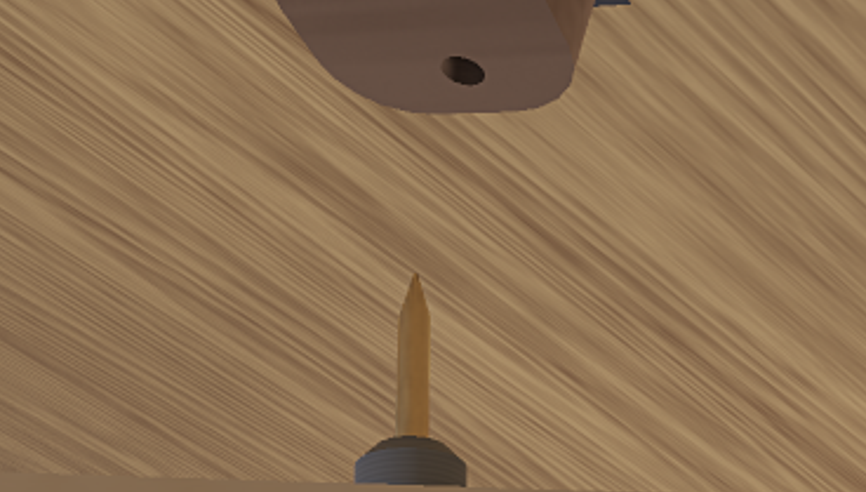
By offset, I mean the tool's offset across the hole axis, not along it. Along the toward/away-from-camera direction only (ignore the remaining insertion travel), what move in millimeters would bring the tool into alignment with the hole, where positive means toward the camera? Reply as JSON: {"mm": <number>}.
{"mm": -4}
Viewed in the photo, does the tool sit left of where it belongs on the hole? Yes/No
No
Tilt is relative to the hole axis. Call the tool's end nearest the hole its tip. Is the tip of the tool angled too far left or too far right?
Too far left
